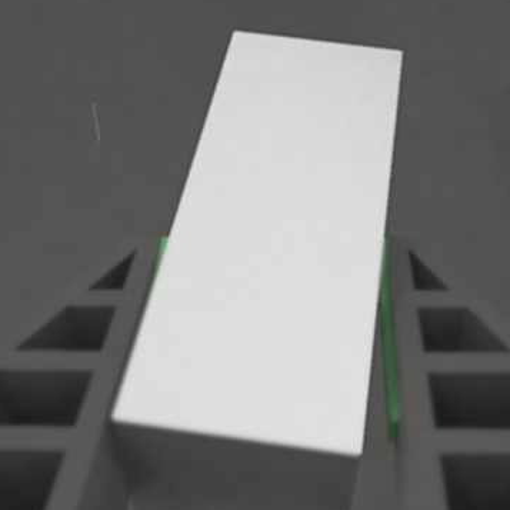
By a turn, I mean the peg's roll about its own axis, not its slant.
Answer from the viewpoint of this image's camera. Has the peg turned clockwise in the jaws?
yes

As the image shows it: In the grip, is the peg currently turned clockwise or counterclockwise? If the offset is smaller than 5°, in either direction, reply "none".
none

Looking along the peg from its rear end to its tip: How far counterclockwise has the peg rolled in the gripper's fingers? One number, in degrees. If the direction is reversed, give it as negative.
-3
